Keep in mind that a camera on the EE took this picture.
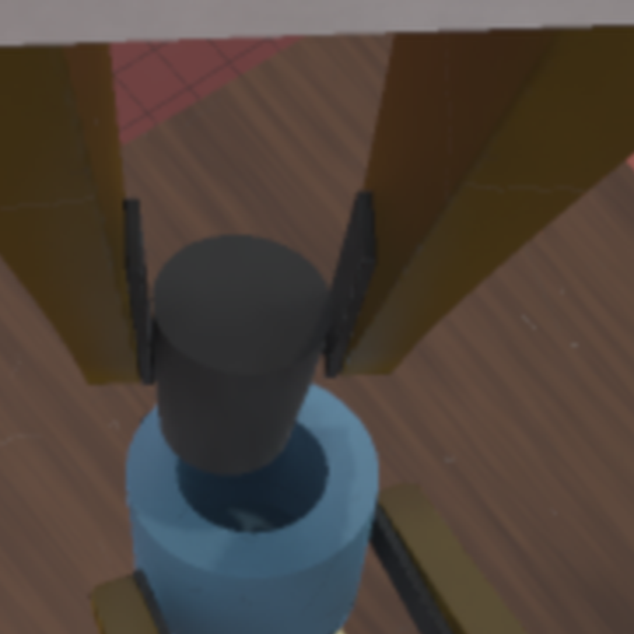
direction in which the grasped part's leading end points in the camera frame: [-0.07, 0.49, 0.87]
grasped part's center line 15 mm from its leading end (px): (235, 347)
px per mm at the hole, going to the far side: 6.0
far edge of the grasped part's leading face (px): (226, 366)
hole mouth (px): (252, 469)
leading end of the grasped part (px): (225, 419)
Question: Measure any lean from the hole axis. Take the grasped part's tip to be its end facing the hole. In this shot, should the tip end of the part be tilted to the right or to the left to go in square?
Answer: It should be tilted to the right.
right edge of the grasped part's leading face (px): (290, 423)
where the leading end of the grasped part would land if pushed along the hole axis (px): (224, 445)
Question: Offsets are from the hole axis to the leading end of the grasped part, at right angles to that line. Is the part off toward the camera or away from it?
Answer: away
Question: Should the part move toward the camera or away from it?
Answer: toward
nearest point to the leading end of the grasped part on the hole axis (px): (253, 443)
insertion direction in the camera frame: [0.01, 0.52, 0.86]
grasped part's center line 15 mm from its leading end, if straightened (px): (225, 344)
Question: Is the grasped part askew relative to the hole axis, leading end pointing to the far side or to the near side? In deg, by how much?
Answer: far side, 2 deg
